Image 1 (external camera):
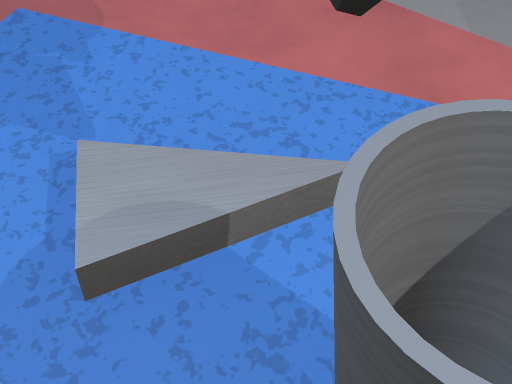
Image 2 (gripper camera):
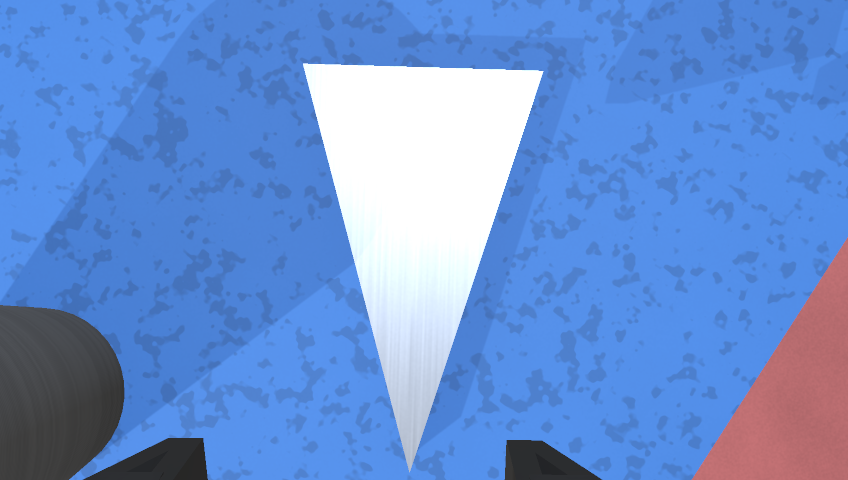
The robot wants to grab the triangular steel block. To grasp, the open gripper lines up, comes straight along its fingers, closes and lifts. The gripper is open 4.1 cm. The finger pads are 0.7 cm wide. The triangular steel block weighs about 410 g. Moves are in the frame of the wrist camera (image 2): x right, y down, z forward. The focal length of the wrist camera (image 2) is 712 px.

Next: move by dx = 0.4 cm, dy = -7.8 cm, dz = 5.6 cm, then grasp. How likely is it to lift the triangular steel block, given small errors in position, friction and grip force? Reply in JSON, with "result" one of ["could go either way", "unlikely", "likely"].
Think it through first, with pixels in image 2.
Open fingertips: [305, 18] and [495, 19]
Their height above the table: 4.3 cm
Way in: clear.
Between the pads: nothing. They close 7.3 cm to the side of it.
Answer: {"result": "unlikely"}
